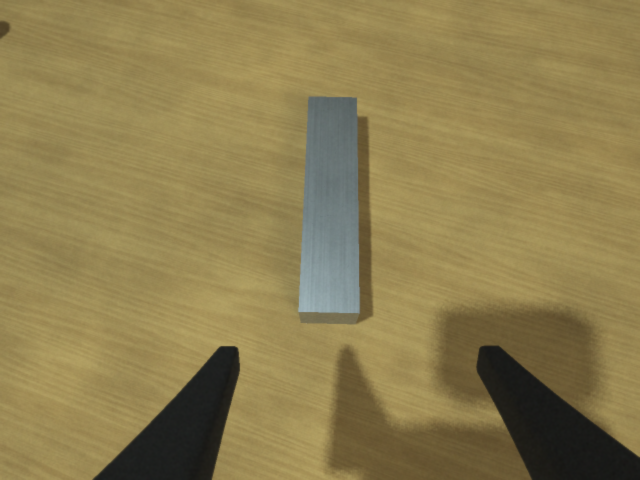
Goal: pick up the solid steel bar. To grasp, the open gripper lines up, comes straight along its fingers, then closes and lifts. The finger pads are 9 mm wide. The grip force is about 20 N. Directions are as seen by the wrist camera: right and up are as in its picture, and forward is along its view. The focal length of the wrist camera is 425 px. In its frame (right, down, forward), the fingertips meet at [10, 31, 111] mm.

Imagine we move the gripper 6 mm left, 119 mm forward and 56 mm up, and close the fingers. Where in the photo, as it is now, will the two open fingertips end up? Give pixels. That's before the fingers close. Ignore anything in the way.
[271, 193] and [385, 193]

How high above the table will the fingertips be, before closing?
8 mm

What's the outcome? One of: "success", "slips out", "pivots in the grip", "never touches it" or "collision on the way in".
success
